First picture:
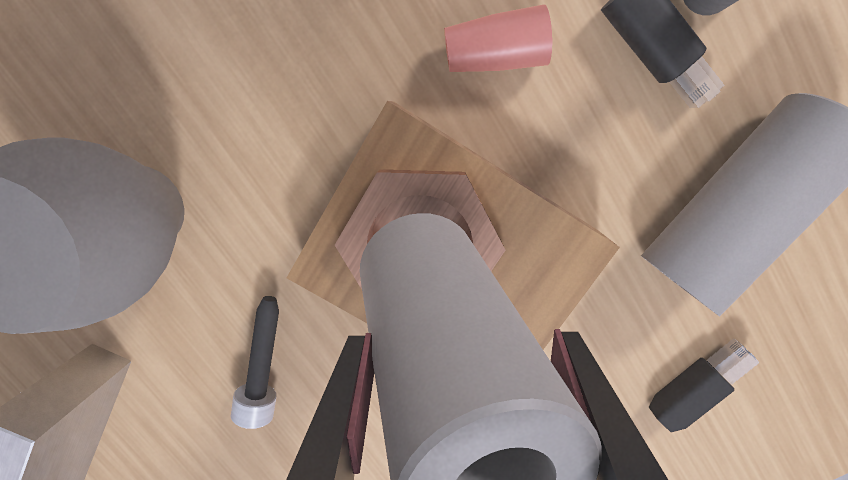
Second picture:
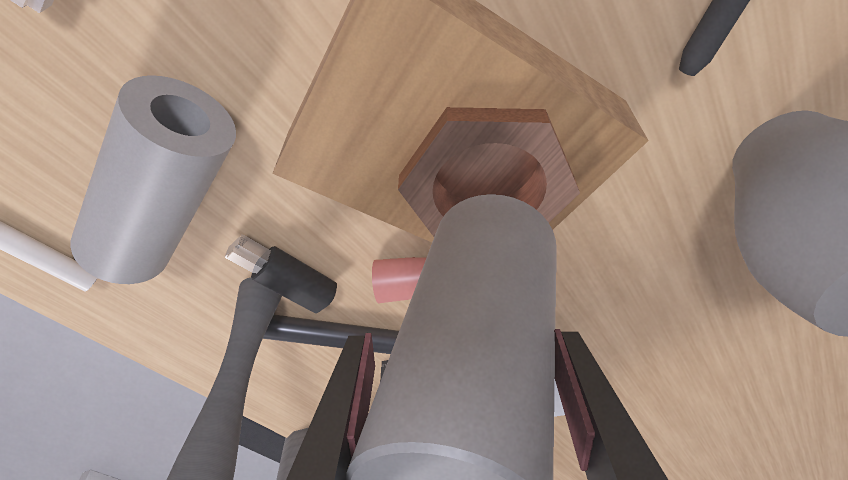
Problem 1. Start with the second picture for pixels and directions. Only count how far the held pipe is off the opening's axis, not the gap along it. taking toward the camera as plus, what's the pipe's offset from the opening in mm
-1 mm
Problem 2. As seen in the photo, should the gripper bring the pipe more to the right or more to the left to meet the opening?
It should bring it more to the right.
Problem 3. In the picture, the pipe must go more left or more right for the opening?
More right
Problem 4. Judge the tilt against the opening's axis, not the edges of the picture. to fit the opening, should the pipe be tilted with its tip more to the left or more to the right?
left
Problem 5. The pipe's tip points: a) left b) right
b
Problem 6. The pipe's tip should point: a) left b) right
a
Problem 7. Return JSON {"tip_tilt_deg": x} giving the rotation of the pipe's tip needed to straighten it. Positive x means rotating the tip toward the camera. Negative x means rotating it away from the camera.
{"tip_tilt_deg": 12}
